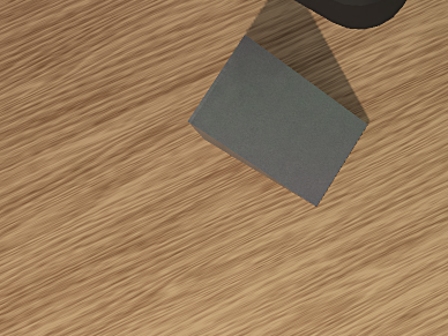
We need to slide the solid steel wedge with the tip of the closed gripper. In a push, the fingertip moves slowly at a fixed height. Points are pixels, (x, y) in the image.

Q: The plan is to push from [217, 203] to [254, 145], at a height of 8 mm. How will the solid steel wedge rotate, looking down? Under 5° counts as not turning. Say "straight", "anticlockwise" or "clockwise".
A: straight
